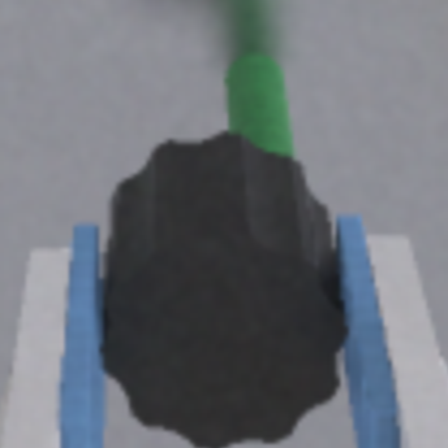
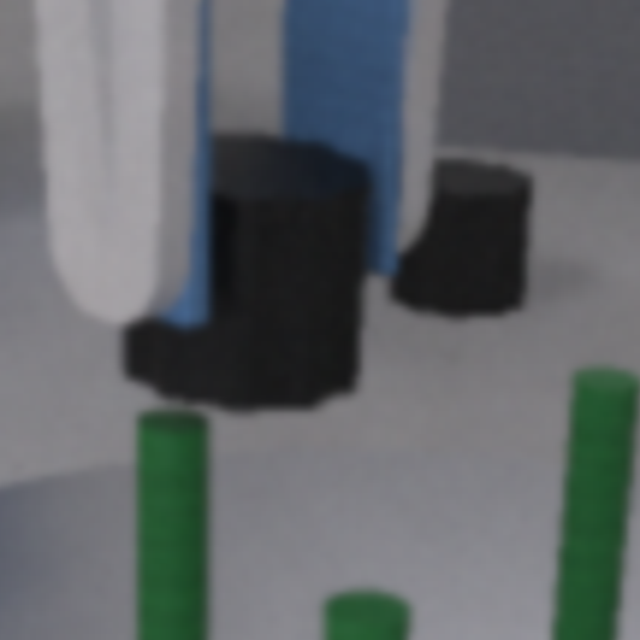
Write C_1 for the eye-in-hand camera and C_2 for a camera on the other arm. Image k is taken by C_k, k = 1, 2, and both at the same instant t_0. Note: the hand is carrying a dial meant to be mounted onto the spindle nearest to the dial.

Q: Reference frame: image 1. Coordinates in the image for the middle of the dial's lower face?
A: (217,234)

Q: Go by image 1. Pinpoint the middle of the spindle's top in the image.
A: (271,238)

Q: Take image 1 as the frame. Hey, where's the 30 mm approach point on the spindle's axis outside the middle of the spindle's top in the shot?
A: (294,444)

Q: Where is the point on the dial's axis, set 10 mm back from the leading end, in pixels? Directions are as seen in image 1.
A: (220,293)

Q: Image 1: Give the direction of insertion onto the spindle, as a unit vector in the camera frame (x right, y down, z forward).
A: [0.07, -0.33, 0.94]

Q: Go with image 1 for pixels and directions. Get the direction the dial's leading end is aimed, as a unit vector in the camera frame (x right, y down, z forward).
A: [0.08, -0.30, 0.95]

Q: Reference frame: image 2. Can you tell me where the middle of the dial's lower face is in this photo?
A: (241,371)

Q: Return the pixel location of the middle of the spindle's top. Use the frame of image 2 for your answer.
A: (173,420)

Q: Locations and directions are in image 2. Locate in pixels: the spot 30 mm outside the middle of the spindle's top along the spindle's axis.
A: (174,61)

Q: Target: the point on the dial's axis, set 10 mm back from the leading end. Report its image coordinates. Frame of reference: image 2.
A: (246,256)

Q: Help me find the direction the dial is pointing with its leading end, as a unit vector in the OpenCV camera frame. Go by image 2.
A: [-0.09, 0.86, 0.50]

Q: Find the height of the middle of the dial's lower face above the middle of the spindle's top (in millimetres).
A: 4.1

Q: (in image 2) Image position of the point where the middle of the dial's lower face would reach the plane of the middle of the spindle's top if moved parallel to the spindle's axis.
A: (241,417)

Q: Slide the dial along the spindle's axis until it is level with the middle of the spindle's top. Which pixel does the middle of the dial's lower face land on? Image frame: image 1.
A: (215,210)

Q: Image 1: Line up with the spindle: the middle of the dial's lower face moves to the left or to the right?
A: right

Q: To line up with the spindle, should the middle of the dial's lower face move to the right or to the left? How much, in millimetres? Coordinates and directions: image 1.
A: 4.9 mm right

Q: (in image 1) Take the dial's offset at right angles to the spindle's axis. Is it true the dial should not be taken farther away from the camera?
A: No

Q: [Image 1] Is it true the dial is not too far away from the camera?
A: Yes
